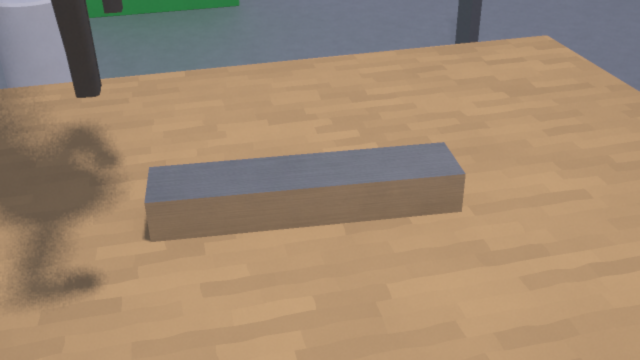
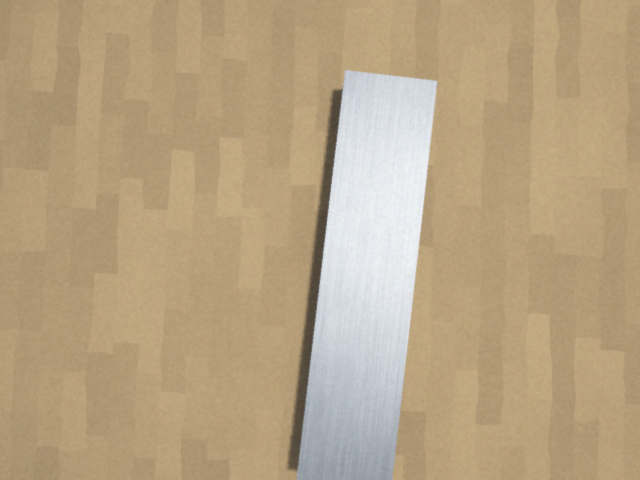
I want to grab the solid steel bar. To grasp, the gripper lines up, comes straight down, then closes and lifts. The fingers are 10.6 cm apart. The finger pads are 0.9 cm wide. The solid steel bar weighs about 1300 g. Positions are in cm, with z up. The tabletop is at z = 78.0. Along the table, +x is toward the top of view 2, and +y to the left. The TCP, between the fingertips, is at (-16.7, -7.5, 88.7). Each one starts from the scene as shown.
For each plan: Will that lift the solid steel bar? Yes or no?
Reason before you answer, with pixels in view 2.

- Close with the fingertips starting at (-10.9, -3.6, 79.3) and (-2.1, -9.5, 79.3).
Open fingertips: (263, 365) and (396, 165)
Their height above the table: 1.3 cm
Way in: a finger hits the solid steel bar at (393, 152).
Answer: No

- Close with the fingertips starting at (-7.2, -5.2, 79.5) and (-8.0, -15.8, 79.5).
Open fingertips: (301, 282) and (543, 299)
Their height above the table: 1.5 cm
Way in: clear.
The fingers overlap it by 0.9 cm from their tips.
Width at the pads: 3.9 cm
Once gripped, the pads press on it head-on.
Weight: about 1300 g
Center of mass: (364, 278), 0.3 cm horizontally from the middle of where it's gripped
The pads can hold that.
Answer: Yes
